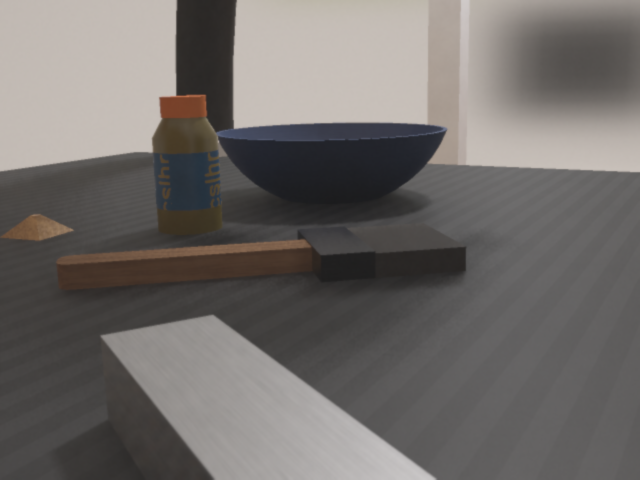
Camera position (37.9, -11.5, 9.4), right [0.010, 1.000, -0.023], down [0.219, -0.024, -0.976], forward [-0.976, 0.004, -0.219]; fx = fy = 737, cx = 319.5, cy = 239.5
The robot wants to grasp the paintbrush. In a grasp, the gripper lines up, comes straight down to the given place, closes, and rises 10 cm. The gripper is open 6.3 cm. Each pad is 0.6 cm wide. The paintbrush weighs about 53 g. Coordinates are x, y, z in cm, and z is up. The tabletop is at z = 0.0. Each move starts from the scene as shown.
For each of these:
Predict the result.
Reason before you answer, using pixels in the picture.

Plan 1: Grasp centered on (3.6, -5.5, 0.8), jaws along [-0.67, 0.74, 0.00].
Open fingertips: (399, 266) and (482, 243)
Their height above the table: 0.8 cm
Way in: clear.
The fingers overlap it by 0.4 cm from their tips.
They meet a corner or a slope.
That's too steep for friction to hold.
Answer: It slips out as the fingers close.

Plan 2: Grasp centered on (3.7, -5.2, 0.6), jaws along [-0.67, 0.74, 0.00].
Open fingertips: (405, 271) and (487, 247)
Their height above the table: 0.6 cm
Way in: clear.
The fingers overlap it by 0.6 cm from their tips.
They meet a corner or a slope.
That's too steep for friction to hold.
Answer: It slips out as the fingers close.

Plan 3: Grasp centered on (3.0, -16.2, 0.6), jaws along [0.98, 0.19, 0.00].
Open fingertips: (216, 247) and (225, 278)
Their height above the table: 0.6 cm
Way in: clear.
The fingers overlap it by 0.6 cm from their tips.
Width at the pads: 1.7 cm
Once gripped, the pads press on it head-on.
Weight: about 53 g
Center of mass: (310, 254), 4.4 cm horizontally from the middle of where it's gripped
The pads can hold that.
Answer: It's held firmly, and lifts cleanly.
